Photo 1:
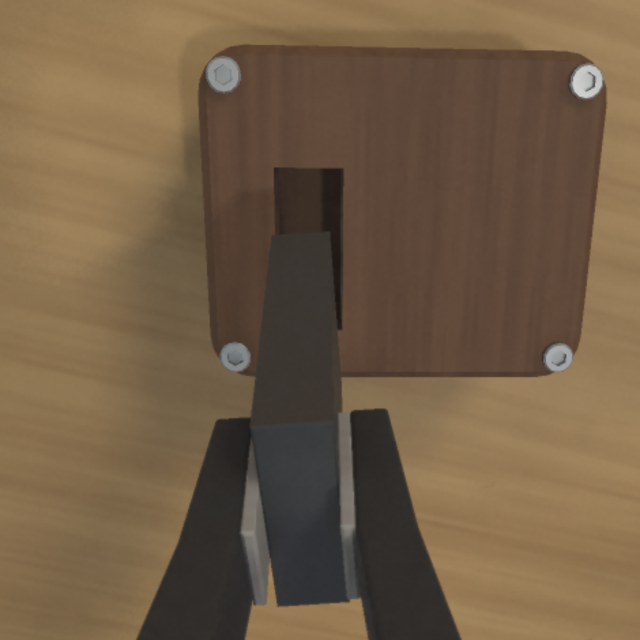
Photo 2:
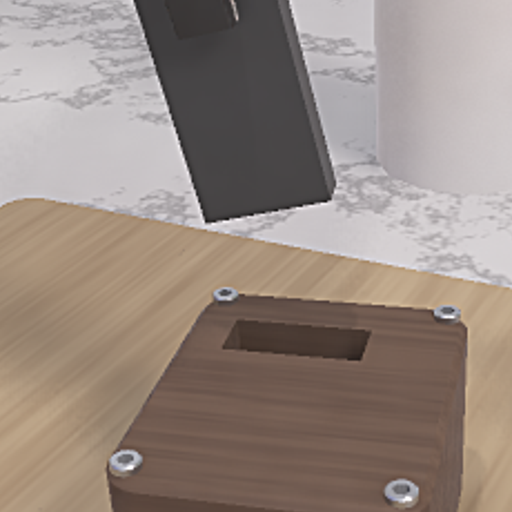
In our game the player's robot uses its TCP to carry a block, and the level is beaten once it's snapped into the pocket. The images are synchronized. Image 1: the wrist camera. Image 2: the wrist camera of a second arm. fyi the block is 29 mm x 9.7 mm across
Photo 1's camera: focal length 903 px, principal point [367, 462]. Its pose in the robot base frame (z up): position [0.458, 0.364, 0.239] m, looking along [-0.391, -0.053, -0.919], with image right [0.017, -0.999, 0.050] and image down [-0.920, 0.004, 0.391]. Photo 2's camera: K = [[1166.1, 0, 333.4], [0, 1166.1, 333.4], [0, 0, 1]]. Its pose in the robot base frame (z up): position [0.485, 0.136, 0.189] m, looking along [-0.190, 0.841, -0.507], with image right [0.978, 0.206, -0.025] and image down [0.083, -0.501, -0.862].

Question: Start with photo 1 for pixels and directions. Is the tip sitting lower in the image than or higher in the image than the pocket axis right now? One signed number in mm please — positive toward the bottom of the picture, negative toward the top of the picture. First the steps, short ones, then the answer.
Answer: Tip at [308, 311], pocket at [309, 251]
Gap along the axis ≈ 34.6 mm
Pushed straight in, it lands at [310, 272]
Its miss has a component of 20.9 px toward the bottom of the picture
Scale that way ≈ 4.81 px/mm
Offset = 20.9 / 4.81 = 4.3 mm
=> 4.3

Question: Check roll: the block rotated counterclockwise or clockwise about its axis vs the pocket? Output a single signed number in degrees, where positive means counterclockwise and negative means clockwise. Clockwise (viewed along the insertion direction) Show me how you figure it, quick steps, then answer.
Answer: Across its tip, its midline runs from [280, 313] to [335, 310]
Matched to the pocket, that would run from [280, 311] to [336, 312]
So it's rolled about 4° counterclockwise
=> 4

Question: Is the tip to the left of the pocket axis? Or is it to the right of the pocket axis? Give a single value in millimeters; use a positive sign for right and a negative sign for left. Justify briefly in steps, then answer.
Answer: Tip at [308, 311], pocket at [309, 251]
Gap along the axis ≈ 34.6 mm
Pushed straight in, it lands at [310, 272]
Its miss has a component of 0.3 px right
Scale that way ≈ 4.78 px/mm
Offset = 0.3 / 4.78 = 0.1 mm
=> 0.1

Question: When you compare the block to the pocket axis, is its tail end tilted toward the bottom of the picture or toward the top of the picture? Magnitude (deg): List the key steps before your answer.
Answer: Tip at [308, 311]
50 mm back along its center line: [304, 484]
If it were straight, that would be at [304, 407]
The difference has a component of 80.9 px toward the bottom of the picture
At about 7.28 px/mm, that's 80.9 / 7.28 = 11.1 mm
Its tail end leans asin(11.1 / 50) = 13° that way, so its tip points toward the top of the picture
=> down, 13 degrees

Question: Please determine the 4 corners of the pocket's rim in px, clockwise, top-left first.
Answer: [273, 167], [343, 168], [342, 330], [277, 330]

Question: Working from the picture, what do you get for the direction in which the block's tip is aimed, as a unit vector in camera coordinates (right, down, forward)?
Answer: [-0.04, -0.59, 0.81]

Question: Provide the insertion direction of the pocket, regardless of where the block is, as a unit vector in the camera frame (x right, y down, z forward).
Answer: [-0.05, -0.39, 0.92]

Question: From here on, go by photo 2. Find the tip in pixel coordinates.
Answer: [271, 204]

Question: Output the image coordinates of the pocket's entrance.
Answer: [297, 339]

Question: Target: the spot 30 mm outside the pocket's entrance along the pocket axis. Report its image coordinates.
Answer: [291, 224]

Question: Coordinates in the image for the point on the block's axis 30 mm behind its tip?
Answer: [233, 75]

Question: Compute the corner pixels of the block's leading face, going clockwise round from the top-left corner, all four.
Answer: [215, 207], [337, 184], [331, 201], [205, 224]

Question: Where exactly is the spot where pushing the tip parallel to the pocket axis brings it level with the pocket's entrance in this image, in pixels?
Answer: [279, 338]
